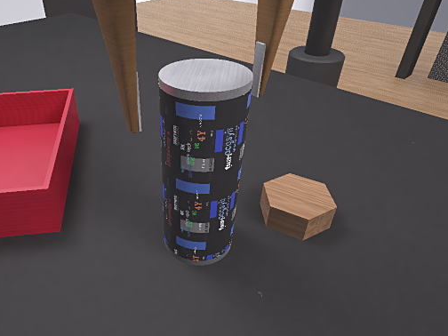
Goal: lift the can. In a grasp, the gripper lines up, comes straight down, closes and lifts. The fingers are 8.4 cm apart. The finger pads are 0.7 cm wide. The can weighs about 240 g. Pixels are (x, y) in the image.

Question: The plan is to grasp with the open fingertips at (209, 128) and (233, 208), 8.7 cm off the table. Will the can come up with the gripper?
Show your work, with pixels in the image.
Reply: Way in: a finger hits the can at (207, 60).
Answer: No
